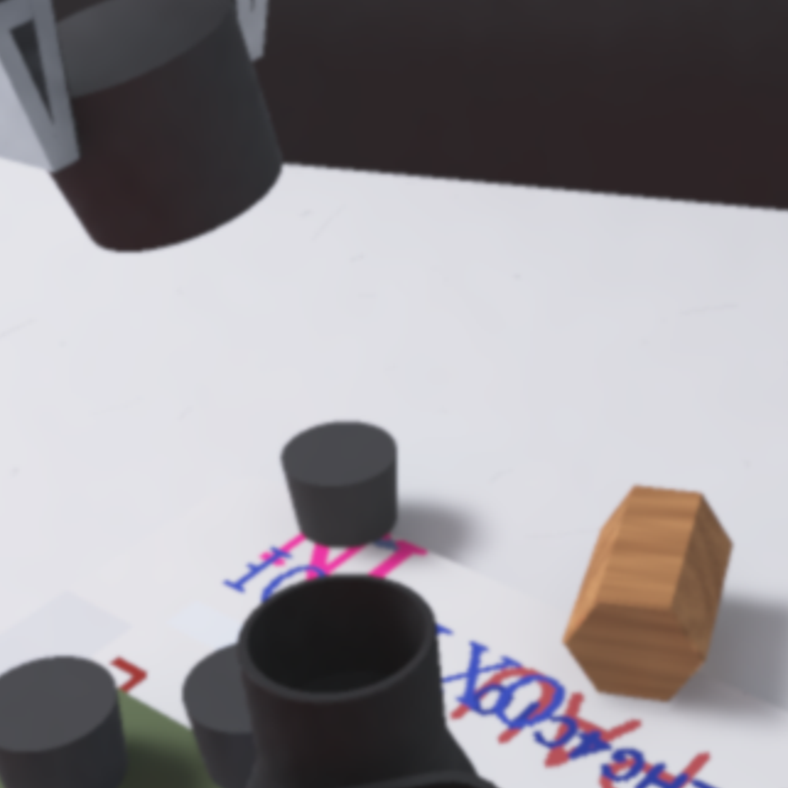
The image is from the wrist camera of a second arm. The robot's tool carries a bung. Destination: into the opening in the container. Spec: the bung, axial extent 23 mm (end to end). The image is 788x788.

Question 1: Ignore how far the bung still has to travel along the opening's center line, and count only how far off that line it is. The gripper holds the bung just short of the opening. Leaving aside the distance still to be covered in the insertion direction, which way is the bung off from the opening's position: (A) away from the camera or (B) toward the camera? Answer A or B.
B

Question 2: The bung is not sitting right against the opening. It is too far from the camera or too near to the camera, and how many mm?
Too near to the camera, by 3.5 mm.

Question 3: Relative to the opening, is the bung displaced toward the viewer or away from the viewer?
Toward the viewer

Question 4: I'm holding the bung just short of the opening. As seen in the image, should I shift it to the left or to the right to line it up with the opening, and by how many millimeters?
To the right, 12.1 mm

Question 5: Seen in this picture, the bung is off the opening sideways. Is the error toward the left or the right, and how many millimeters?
Toward the left, 12.1 mm

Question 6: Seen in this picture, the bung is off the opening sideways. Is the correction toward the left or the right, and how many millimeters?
Toward the right, 12.1 mm

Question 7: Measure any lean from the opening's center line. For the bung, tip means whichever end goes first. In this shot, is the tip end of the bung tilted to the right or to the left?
It's tilted to the right.

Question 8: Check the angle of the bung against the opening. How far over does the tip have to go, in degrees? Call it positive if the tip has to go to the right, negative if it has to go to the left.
-14°

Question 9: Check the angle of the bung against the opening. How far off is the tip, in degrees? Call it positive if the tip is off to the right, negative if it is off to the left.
+14°
